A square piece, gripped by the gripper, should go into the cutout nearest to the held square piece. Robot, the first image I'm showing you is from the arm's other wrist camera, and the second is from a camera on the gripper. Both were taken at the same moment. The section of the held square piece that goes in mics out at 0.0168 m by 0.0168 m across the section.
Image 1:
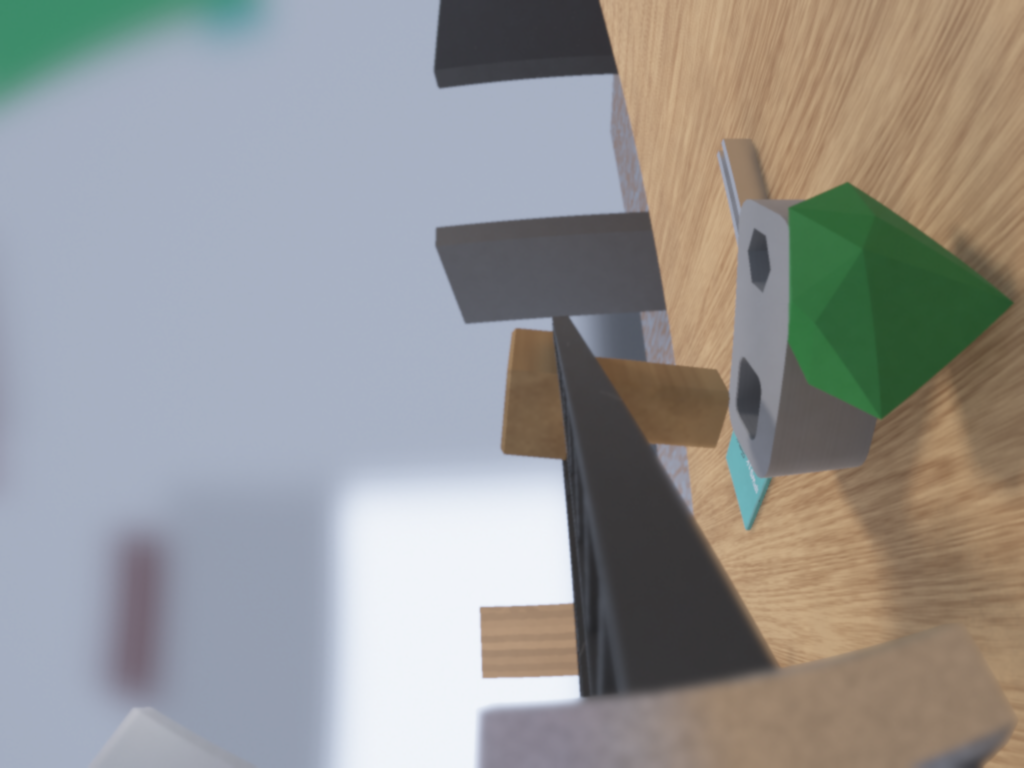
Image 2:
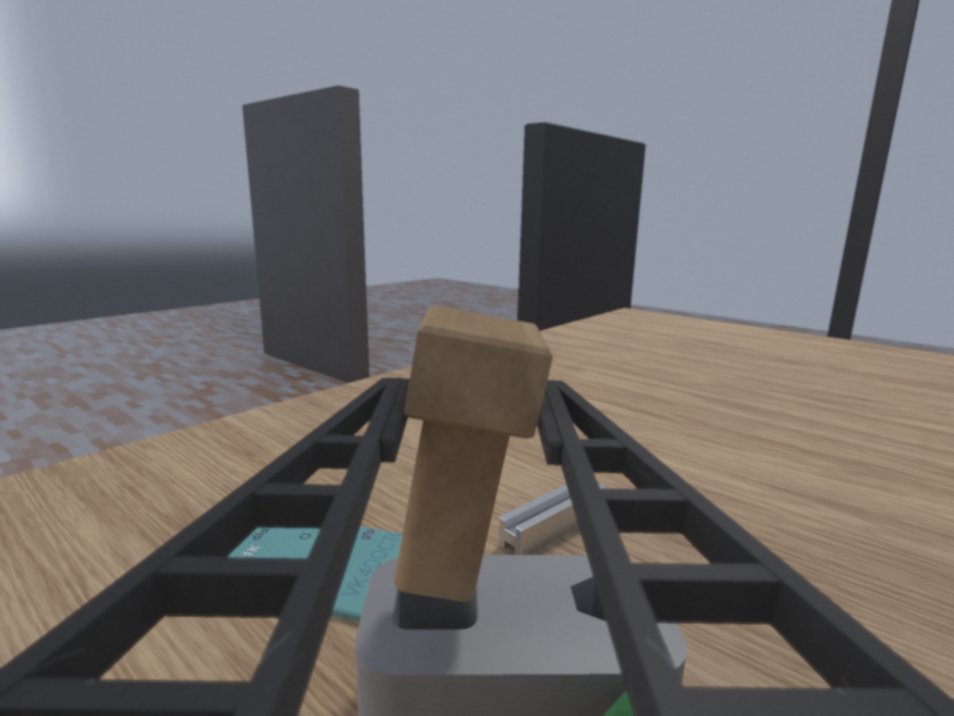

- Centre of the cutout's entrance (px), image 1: (747, 397)
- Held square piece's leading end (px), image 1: (714, 408)
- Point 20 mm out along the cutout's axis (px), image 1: (677, 402)
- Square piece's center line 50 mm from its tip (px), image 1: (525, 390)
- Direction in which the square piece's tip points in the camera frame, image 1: [1.00, 0.09, -0.01]
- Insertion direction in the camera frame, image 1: [0.99, -0.07, -0.08]
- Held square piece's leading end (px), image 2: (436, 570)
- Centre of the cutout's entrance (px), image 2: (436, 598)
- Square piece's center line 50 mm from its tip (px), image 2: (480, 348)
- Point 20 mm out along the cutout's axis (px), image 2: (436, 520)
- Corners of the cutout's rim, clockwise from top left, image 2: (400, 572), (476, 572), (478, 628), (391, 628)
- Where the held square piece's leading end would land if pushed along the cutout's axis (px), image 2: (436, 612)
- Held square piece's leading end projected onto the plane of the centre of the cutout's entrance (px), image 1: (752, 405)

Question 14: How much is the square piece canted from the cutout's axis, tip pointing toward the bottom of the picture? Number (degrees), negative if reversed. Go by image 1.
9

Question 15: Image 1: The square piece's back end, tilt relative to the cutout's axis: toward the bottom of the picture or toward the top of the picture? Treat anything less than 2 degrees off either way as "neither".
Up

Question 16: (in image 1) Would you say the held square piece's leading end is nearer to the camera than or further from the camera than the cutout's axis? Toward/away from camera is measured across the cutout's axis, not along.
Nearer

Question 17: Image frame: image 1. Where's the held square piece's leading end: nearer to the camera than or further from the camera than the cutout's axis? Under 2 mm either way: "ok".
Nearer

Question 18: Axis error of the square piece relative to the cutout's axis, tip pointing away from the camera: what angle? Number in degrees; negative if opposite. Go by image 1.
5

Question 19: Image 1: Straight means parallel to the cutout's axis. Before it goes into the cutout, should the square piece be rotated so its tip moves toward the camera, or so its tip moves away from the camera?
It should be rotated so its tip moves toward the camera.
